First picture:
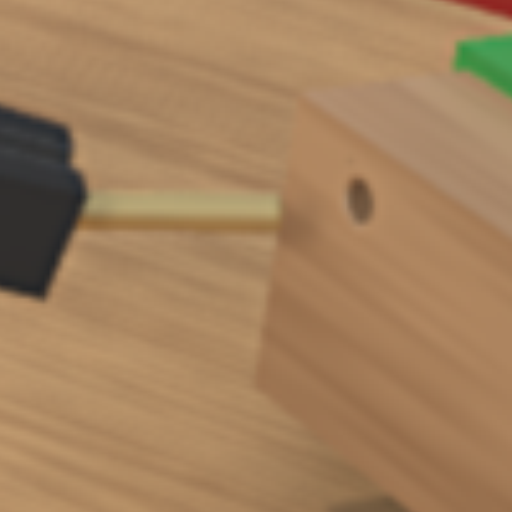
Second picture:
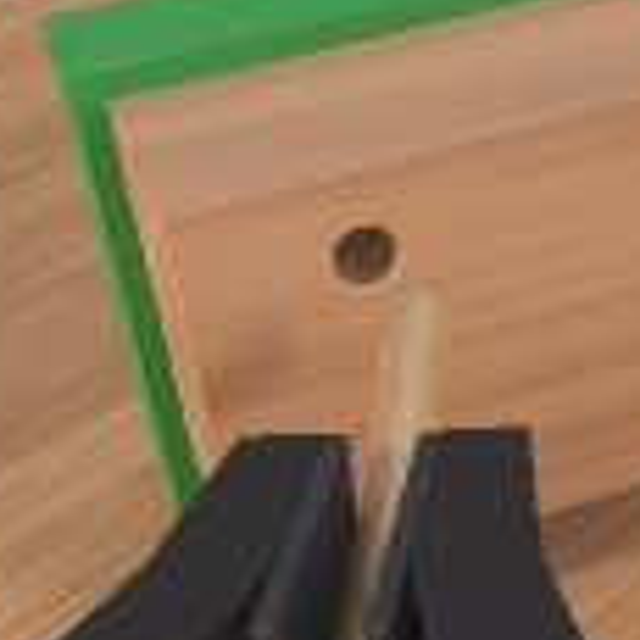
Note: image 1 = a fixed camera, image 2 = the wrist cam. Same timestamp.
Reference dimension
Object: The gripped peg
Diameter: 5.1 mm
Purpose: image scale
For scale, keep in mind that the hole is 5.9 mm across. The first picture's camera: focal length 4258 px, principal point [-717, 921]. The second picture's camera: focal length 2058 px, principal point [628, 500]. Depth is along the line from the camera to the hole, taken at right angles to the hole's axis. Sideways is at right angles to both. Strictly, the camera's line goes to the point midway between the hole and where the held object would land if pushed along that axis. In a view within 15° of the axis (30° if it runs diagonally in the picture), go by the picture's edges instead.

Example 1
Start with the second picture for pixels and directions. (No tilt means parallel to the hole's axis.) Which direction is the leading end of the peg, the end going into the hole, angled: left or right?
right
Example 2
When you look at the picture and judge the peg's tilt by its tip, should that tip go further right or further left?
The tip should go further left.
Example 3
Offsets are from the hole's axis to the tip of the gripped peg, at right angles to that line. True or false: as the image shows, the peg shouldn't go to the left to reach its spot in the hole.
False
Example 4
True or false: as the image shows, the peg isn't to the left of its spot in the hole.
True
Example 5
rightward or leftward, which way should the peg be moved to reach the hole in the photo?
leftward
